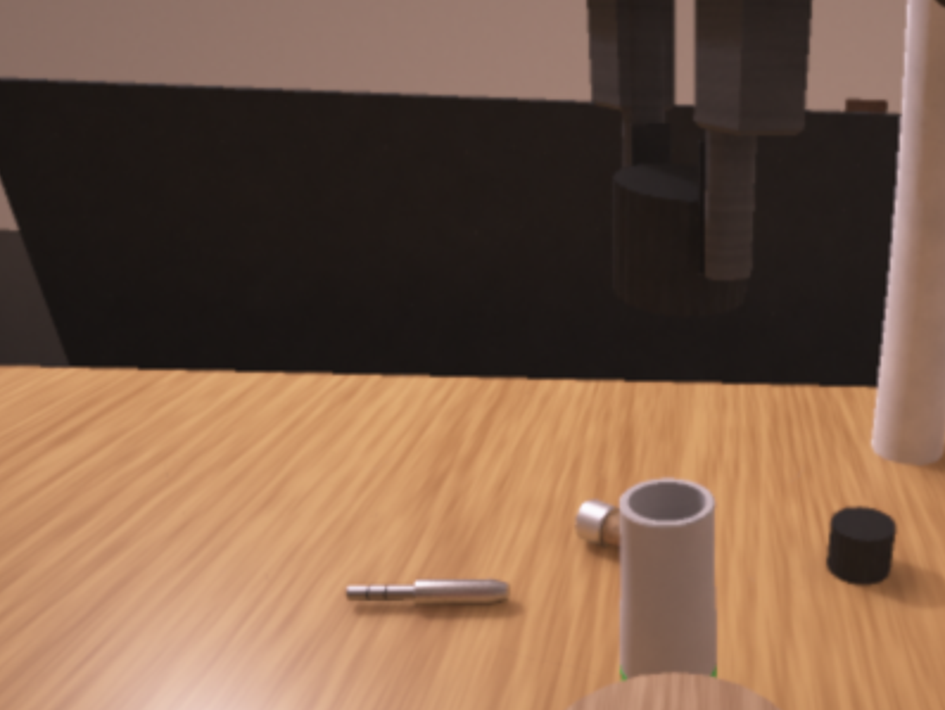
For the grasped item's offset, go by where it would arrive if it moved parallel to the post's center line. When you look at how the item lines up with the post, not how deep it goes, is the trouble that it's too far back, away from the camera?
Yes

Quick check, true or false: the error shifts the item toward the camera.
False

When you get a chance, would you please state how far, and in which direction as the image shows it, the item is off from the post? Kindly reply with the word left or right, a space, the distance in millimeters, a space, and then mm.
right 3.3 mm

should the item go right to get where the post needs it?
no

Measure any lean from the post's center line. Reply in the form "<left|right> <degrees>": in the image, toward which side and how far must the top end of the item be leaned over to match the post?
left 3

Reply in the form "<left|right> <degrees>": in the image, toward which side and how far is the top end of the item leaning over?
right 3

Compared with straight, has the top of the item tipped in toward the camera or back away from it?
It has tipped 6 degrees in toward the camera.
